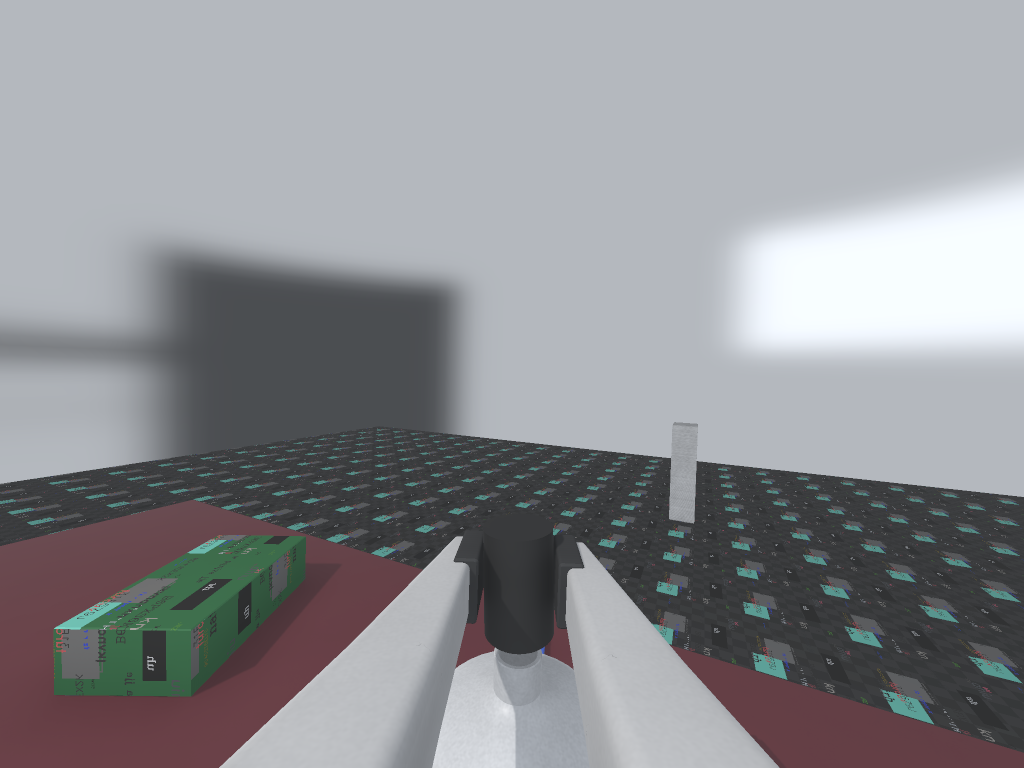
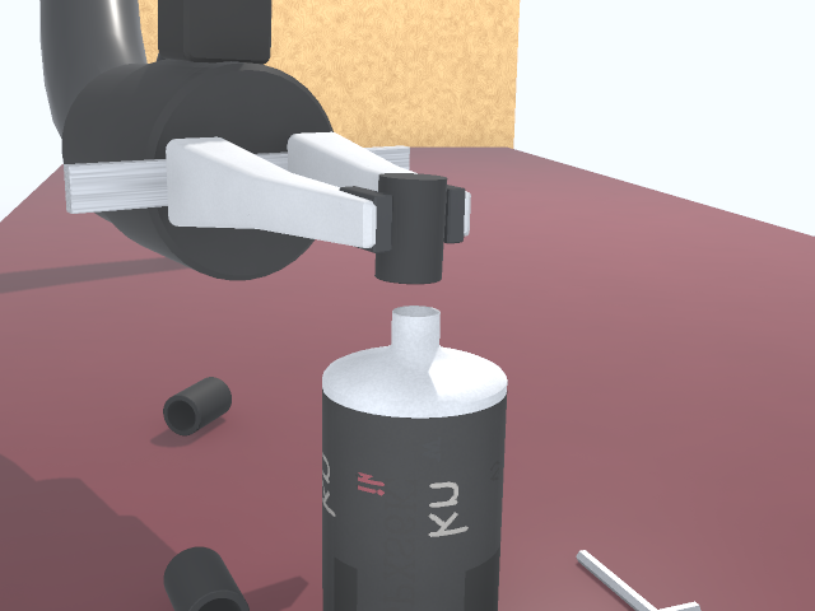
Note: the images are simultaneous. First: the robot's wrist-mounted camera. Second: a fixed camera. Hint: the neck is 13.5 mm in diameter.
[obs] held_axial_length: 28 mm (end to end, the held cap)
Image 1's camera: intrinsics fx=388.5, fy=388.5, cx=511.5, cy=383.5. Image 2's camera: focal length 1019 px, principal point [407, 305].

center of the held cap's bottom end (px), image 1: [519, 629]
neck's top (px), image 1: [518, 651]
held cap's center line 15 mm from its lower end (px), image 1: [518, 575]
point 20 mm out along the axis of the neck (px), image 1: [519, 581]
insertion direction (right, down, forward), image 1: [-0.02, 1.00, 0.03]
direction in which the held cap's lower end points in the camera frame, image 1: [0.01, 1.00, 0.03]
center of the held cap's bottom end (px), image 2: [408, 277]
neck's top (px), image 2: [416, 311]
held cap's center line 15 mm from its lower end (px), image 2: [410, 224]
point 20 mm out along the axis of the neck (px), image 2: [417, 240]
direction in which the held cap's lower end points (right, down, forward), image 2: [-0.05, 0.98, 0.21]
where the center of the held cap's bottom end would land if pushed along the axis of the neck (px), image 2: [407, 308]
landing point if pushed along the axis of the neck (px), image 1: [518, 661]

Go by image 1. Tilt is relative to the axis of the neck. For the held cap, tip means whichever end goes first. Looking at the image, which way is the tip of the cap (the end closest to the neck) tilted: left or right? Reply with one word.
right

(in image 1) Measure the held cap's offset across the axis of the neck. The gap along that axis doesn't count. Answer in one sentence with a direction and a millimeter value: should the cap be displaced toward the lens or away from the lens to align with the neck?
It should be displaced 3.8 mm away from the lens.

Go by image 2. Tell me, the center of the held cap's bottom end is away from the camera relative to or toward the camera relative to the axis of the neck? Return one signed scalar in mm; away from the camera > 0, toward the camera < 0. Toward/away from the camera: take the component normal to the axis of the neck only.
3.0

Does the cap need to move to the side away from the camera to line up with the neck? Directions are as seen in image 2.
No
